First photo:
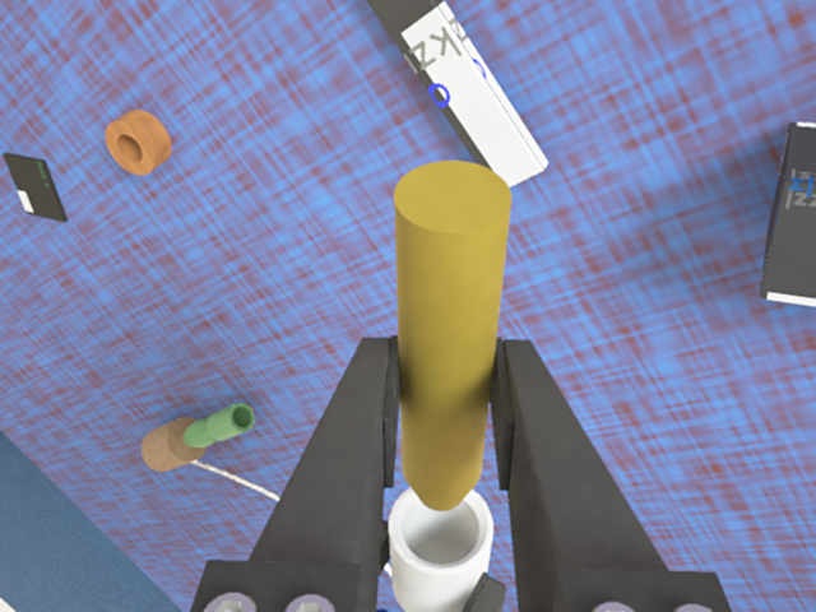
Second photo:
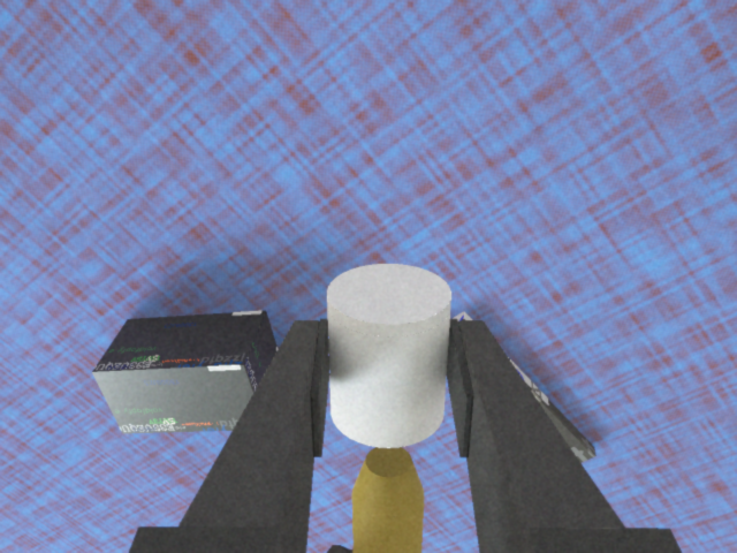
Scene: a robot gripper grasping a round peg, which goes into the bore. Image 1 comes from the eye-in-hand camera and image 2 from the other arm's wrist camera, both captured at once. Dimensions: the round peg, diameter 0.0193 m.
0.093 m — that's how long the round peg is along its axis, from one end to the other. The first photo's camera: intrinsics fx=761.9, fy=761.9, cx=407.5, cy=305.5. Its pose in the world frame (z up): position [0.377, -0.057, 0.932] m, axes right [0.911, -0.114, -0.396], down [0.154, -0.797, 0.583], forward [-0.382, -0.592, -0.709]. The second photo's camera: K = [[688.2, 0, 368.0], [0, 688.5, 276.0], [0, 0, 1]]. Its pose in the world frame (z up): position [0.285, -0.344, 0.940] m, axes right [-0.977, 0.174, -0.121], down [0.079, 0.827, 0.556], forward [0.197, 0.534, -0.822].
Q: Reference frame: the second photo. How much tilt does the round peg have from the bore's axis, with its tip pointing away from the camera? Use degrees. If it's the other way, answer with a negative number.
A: 0
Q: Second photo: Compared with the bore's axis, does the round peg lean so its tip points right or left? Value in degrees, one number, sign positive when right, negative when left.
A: 0
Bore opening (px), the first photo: (440, 523)
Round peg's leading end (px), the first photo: (440, 489)
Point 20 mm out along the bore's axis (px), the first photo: (442, 484)
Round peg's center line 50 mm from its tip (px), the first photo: (445, 362)
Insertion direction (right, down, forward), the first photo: [0.01, 0.69, 0.72]
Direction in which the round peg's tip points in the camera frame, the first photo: [0.01, 0.70, 0.72]
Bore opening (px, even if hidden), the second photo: (387, 410)
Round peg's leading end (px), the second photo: (388, 460)
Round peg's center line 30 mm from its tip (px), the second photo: (387, 542)
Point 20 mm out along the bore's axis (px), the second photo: (386, 471)
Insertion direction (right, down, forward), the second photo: [0.00, -0.88, -0.47]
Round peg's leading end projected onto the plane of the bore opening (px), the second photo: (389, 409)
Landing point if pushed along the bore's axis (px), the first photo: (439, 522)
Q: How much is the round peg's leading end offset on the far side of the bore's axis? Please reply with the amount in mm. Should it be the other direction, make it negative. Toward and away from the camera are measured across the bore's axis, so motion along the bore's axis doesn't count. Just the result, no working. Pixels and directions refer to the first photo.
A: 0.4
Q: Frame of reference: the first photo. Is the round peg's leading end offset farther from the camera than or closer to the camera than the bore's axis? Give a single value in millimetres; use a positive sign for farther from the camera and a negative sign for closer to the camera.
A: 0.4
